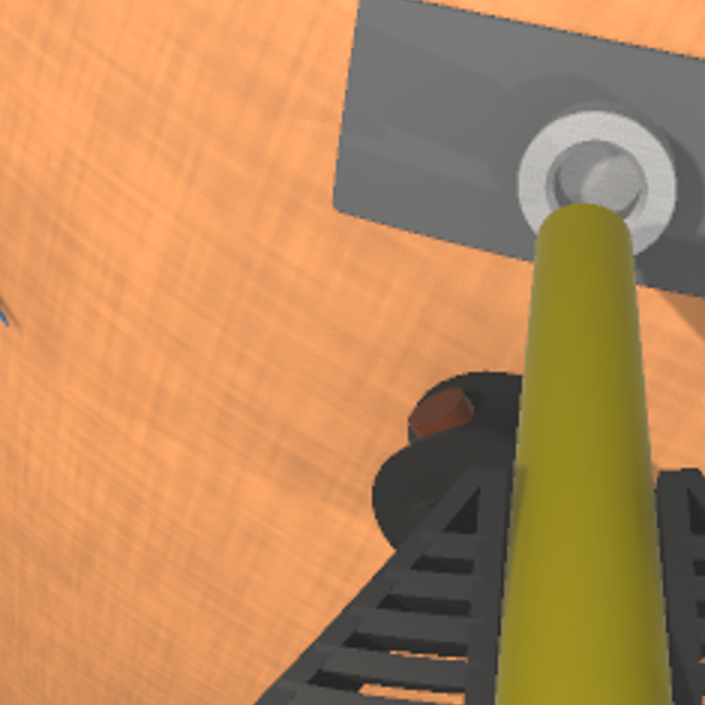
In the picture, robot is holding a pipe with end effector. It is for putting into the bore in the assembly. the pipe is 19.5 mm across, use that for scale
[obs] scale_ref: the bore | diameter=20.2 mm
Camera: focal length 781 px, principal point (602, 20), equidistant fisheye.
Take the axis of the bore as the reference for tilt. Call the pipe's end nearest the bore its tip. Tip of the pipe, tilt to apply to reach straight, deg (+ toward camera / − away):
-12°
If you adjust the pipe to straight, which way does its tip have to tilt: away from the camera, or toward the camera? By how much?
Away from the camera, 12 degrees
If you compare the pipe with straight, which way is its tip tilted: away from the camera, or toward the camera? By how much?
Toward the camera, 12 degrees
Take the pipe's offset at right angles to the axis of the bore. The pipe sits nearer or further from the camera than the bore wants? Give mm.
Further, 5 mm.
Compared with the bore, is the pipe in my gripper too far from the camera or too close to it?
It's too far from the camera.
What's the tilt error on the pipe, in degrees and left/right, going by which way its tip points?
9° left
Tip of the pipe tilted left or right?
Left
